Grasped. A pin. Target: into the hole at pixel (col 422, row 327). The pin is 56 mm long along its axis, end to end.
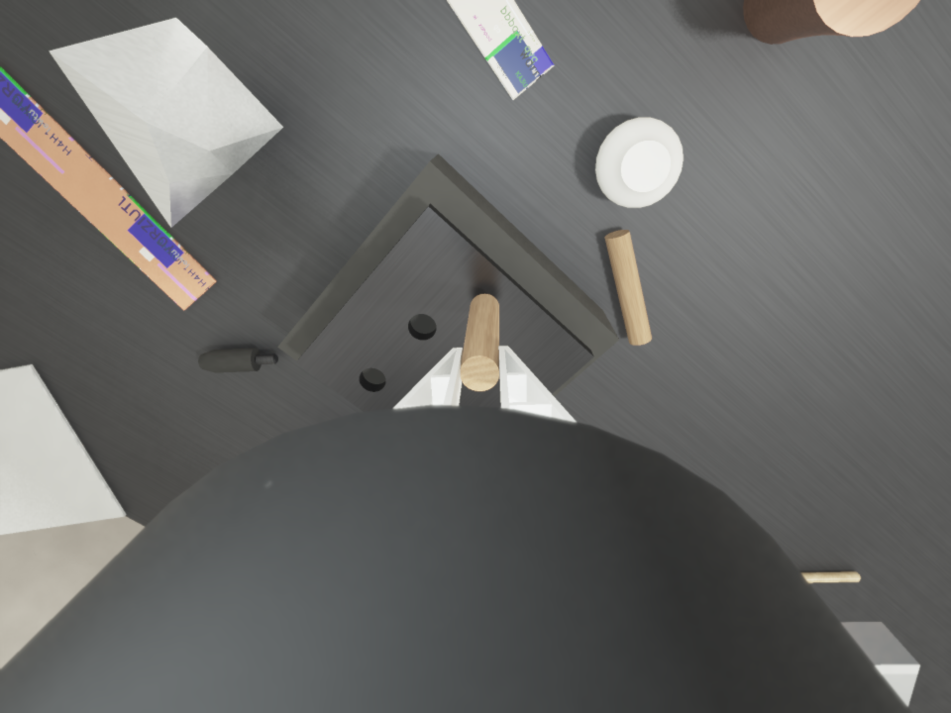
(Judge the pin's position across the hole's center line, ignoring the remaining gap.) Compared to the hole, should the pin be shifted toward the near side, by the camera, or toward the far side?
Toward the far side, 15.8 mm.
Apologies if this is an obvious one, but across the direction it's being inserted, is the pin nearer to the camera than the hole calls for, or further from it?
nearer
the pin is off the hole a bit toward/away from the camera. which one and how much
toward, 15.8 mm
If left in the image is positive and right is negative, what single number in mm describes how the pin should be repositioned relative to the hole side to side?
+23.0 mm
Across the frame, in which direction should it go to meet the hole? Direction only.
left
